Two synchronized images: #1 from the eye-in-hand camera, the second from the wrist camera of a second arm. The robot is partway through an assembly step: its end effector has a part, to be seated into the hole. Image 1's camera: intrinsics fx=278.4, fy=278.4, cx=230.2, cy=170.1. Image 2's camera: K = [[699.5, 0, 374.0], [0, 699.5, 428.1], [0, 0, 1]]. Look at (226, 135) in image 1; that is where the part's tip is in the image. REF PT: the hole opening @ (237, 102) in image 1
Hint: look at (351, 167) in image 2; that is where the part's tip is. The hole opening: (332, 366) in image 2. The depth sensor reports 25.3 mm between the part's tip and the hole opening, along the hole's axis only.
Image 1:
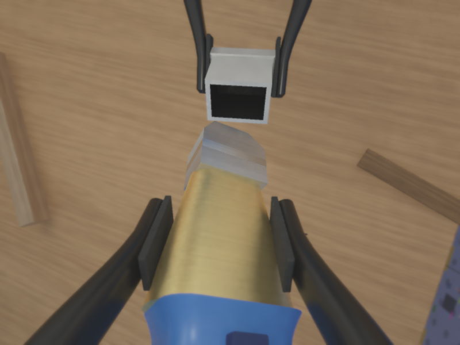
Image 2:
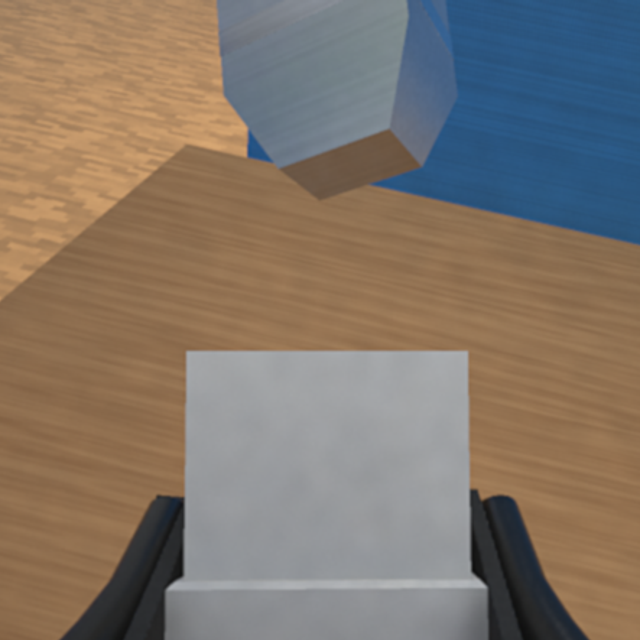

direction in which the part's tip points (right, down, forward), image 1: [0.01, -0.77, 0.64]
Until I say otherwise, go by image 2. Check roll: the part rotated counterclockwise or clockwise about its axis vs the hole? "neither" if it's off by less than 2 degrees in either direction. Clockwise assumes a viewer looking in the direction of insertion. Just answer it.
clockwise
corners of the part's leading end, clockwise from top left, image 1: (214, 120), (248, 133), (237, 148), (204, 137)
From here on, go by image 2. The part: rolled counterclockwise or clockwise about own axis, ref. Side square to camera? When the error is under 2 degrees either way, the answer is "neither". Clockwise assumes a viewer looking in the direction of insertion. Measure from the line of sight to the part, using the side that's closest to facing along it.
clockwise
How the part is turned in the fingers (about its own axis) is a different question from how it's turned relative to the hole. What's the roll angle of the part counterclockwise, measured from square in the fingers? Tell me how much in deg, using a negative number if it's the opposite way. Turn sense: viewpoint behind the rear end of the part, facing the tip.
-26
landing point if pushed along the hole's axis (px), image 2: (351, 366)
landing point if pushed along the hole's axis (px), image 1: (232, 102)
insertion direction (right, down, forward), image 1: [0.10, -0.71, 0.70]
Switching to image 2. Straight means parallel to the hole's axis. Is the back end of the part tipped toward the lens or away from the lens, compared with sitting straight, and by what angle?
Away from the lens, 5°
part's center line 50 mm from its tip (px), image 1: (223, 250)
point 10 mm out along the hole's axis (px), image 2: (332, 287)
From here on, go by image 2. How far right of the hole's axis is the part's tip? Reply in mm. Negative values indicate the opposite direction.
2.4
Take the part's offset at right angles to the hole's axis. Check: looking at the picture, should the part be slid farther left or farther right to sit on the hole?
Farther left
